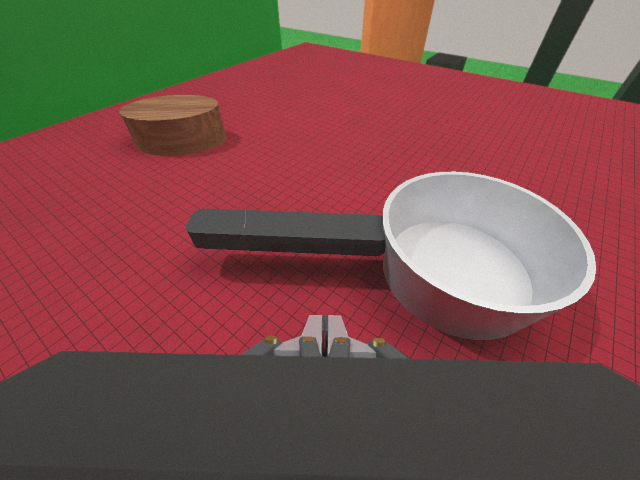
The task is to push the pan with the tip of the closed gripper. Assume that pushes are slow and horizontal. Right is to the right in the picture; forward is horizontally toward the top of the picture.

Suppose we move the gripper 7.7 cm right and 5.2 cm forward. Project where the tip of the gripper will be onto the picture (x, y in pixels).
[442, 259]

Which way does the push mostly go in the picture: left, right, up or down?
right

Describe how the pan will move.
It slides along with almost no turn.

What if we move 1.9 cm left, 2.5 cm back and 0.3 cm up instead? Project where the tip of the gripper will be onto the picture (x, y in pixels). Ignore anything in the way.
[285, 385]

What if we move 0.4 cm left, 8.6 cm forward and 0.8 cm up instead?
[318, 215]

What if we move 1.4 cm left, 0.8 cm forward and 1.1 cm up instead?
[297, 310]
